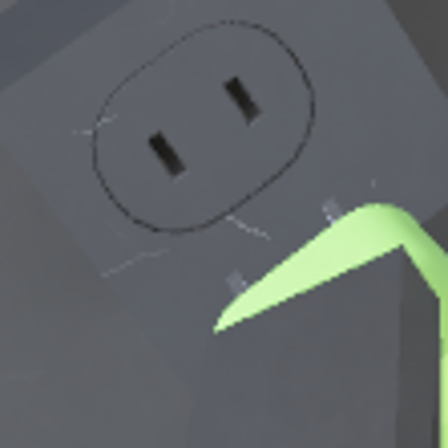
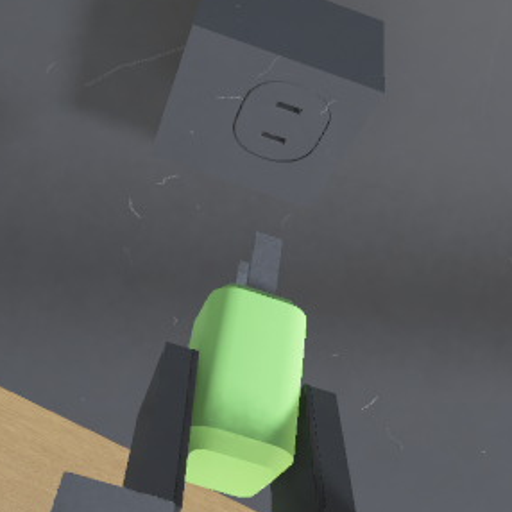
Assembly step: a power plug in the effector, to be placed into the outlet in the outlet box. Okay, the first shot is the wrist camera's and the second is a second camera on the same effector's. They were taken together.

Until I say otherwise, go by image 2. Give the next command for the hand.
It's lined up and straight, so slide it straight in.
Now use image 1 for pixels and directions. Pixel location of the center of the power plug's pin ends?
(292, 257)
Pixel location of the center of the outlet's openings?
(206, 127)
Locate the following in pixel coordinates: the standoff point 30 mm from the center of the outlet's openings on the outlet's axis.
(260, 208)
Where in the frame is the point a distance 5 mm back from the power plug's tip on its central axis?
(305, 276)
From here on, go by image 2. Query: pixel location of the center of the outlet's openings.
(280, 123)
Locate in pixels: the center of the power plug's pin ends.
(260, 250)
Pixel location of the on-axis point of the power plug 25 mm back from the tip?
(244, 347)
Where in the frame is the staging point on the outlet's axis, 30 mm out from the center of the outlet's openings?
(267, 203)
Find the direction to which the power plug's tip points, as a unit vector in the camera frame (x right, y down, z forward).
[0.16, -0.68, 0.72]
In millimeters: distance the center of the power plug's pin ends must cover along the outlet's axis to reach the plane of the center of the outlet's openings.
45 mm
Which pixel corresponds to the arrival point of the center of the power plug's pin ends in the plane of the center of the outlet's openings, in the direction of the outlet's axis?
(280, 123)
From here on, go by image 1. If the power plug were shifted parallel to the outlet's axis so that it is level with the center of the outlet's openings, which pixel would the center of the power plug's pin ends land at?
(204, 127)
